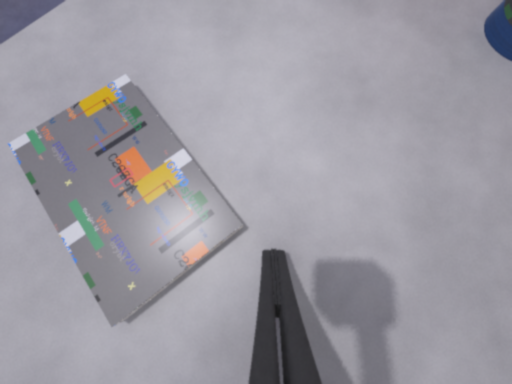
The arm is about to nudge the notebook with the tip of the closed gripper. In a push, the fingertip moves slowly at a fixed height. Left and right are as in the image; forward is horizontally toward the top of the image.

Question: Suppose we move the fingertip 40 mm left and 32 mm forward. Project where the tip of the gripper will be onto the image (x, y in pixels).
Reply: (205, 199)

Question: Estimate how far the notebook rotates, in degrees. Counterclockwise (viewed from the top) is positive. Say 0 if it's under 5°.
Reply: 7

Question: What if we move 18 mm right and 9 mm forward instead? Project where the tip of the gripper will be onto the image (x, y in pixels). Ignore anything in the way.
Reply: (304, 239)

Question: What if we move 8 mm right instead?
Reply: (286, 255)

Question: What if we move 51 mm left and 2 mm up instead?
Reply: (179, 255)
